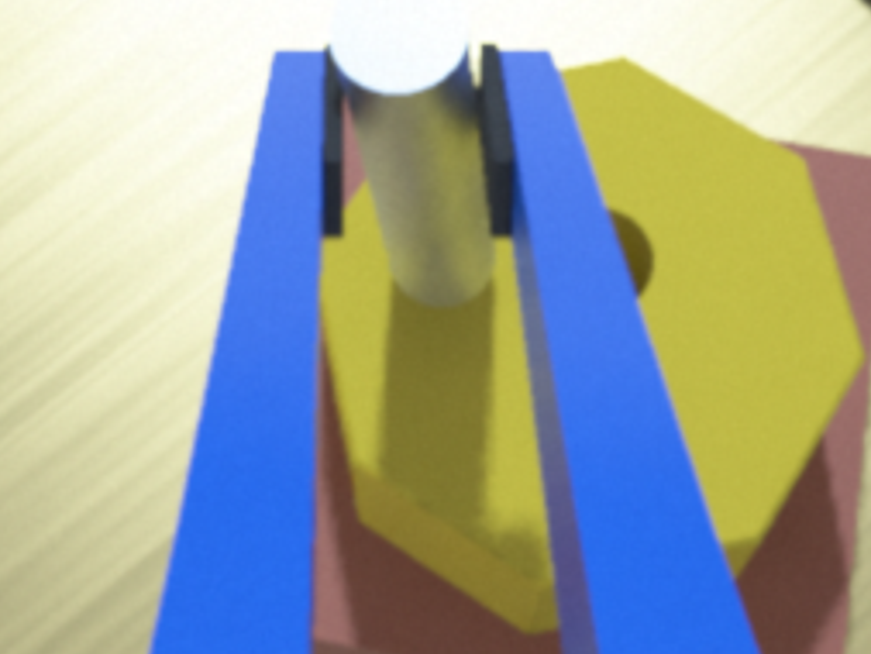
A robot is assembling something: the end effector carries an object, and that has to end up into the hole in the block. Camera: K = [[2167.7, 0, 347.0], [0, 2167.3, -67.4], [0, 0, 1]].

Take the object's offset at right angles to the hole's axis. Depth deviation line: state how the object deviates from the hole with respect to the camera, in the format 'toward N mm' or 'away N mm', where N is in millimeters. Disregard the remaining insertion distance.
toward 3.0 mm
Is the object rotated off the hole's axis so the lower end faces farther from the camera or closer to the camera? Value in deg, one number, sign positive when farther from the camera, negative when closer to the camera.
1
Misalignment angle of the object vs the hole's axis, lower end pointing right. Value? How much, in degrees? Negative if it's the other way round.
4
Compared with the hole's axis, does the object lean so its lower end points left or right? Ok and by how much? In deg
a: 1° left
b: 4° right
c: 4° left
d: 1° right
b
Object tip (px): (442, 254)
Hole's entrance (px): (598, 259)
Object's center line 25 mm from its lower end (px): (424, 160)
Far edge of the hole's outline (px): (604, 207)
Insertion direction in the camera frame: [0.03, 0.45, 0.89]
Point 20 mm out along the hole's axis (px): (615, 184)
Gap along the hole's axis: 3.9 mm
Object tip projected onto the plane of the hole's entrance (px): (442, 268)
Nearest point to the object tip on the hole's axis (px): (601, 245)
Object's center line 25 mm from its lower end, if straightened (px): (445, 156)
